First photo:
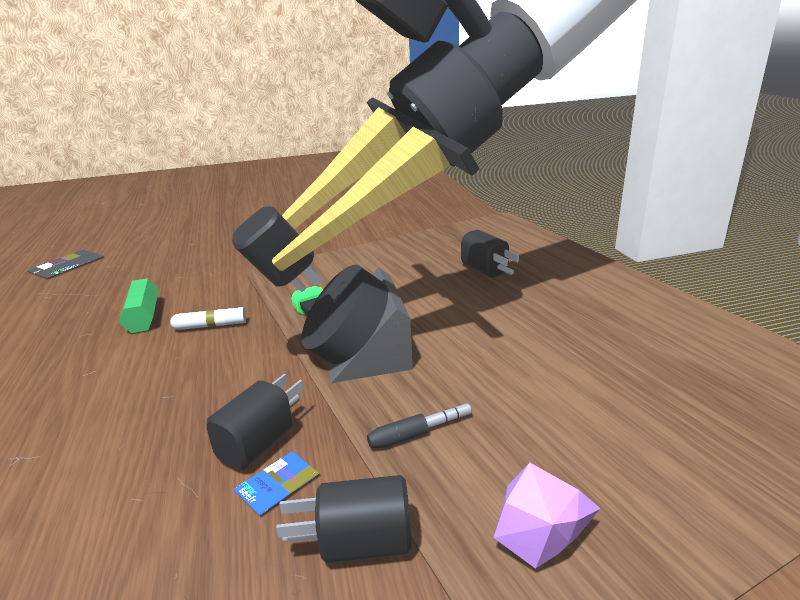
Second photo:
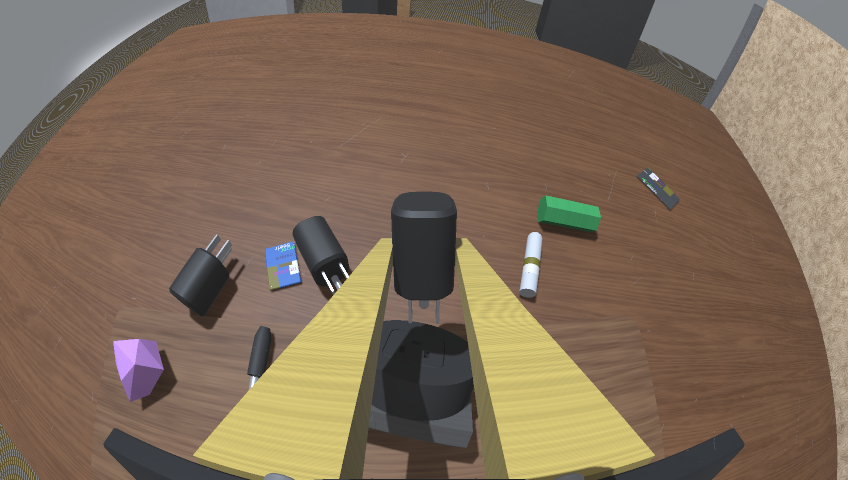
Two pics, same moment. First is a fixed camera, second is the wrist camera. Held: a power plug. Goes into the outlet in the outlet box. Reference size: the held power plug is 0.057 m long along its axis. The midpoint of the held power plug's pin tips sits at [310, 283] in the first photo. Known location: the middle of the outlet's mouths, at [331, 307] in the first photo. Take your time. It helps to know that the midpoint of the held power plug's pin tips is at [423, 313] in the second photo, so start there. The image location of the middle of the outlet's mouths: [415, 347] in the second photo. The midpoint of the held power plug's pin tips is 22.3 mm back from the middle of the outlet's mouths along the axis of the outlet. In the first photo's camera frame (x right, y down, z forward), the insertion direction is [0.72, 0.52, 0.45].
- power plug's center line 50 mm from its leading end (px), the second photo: [423, 215]
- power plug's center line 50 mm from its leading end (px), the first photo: [260, 232]

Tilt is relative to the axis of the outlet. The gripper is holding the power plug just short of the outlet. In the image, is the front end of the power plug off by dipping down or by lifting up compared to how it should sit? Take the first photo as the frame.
down

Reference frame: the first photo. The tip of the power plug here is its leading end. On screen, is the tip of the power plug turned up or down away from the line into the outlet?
down
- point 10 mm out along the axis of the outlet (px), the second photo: [419, 330]

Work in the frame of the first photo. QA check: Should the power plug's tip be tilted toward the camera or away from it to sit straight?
The tip should be tilted 15° toward the camera.

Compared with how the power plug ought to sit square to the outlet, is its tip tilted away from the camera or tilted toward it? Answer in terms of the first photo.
Away from the camera
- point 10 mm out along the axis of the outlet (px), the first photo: [320, 299]

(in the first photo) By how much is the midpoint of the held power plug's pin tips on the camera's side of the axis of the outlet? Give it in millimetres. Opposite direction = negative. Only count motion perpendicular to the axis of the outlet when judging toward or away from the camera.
2

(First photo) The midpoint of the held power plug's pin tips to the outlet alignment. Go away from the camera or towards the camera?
away
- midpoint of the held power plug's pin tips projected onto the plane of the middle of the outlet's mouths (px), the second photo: [414, 352]
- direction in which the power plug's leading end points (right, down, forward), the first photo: [0.49, 0.59, 0.64]
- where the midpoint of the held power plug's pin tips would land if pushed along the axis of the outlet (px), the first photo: [337, 301]
